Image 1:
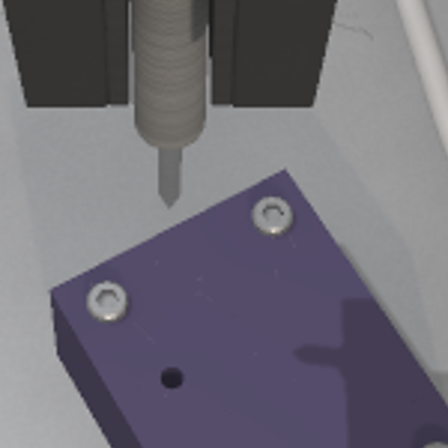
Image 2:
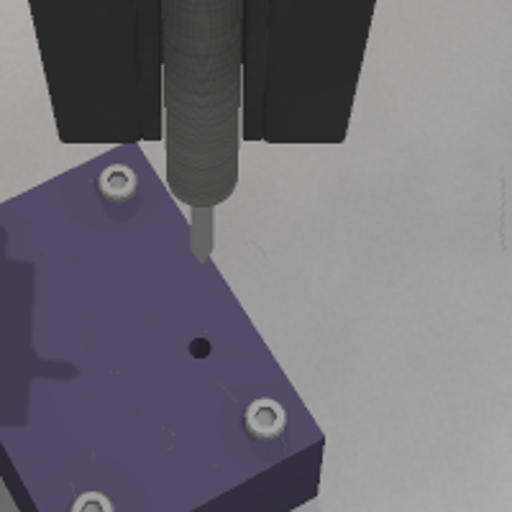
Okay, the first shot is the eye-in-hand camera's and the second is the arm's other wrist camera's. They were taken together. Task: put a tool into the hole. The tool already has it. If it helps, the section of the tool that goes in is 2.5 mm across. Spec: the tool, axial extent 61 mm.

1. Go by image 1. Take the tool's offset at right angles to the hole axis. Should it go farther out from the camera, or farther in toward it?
Farther in toward the camera, 5.6 mm.
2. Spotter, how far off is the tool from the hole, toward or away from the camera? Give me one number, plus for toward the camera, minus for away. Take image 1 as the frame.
-5.6 mm
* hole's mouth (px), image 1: [172, 377]
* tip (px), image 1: [169, 207]
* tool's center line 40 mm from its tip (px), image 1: [169, 14]
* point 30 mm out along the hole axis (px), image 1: [172, 273]
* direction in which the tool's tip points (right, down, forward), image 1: [0.00, 0.55, 0.83]
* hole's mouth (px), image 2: [199, 348]
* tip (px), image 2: [202, 262]
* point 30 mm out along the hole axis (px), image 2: [199, 240]
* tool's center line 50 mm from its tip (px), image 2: [202, 15]
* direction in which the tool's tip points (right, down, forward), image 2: [0.00, 0.55, 0.83]
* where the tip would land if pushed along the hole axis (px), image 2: [202, 388]
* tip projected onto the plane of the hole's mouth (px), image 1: [169, 336]
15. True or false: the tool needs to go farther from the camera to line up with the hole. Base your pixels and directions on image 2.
True
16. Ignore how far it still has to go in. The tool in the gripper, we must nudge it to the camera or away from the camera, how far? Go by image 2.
Away from the camera, 5.6 mm.
